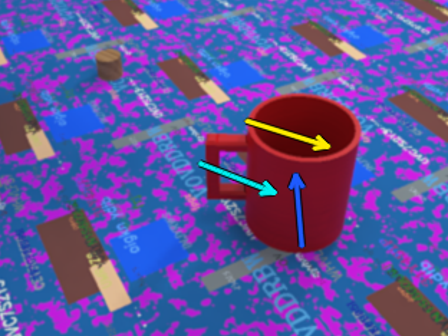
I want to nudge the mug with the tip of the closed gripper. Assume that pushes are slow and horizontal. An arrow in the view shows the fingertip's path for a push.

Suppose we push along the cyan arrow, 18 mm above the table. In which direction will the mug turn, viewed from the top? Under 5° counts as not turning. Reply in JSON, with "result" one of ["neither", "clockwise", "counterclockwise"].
{"result": "neither"}
